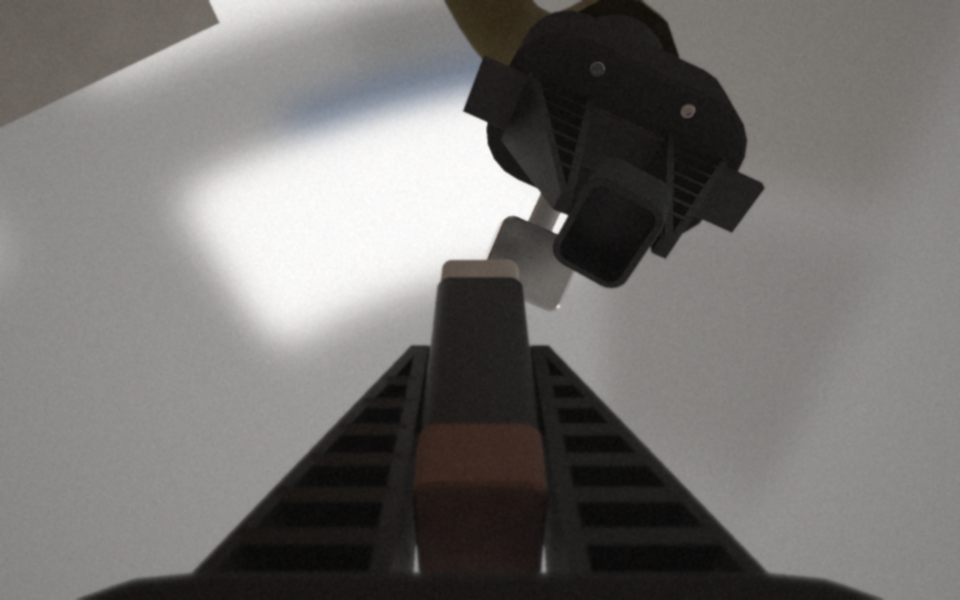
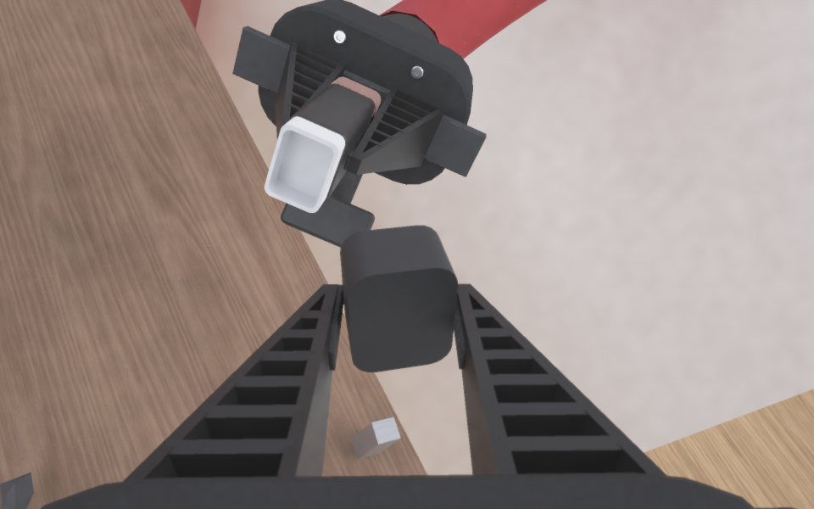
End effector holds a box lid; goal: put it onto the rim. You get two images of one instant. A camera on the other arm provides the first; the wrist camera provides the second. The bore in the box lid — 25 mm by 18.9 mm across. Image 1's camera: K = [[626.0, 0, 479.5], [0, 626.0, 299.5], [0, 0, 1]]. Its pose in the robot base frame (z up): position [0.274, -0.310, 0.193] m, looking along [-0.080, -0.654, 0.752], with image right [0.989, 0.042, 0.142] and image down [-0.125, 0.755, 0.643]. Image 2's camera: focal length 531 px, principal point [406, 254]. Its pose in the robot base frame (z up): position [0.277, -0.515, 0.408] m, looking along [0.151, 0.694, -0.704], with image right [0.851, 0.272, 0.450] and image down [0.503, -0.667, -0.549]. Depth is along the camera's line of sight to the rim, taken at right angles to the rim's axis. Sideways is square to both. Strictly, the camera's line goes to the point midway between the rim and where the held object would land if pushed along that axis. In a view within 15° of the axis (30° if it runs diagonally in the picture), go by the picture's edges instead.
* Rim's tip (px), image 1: [479, 303]
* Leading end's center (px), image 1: [605, 236]
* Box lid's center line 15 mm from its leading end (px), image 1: [615, 213]
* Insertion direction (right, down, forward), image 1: [0.00, 0.54, -0.84]
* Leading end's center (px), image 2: [390, 277]
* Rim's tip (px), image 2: [300, 170]
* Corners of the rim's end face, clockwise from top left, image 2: [283, 121], [340, 146], [316, 215], [262, 192]
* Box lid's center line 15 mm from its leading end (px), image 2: [402, 321]
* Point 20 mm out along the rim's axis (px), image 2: [275, 198]
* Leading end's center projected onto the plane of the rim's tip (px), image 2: [407, 222]
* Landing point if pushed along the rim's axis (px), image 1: [628, 297]
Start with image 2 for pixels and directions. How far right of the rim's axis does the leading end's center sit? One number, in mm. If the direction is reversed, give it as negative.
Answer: 33.7
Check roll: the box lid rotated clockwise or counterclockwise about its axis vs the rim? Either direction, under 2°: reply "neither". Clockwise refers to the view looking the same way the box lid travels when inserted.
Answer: Counterclockwise
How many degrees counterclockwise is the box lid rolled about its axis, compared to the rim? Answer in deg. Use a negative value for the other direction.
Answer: 22
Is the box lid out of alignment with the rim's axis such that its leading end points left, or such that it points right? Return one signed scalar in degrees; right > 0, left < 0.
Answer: -21
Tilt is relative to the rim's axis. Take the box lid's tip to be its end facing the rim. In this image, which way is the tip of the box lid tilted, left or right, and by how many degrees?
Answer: Left, 21 degrees
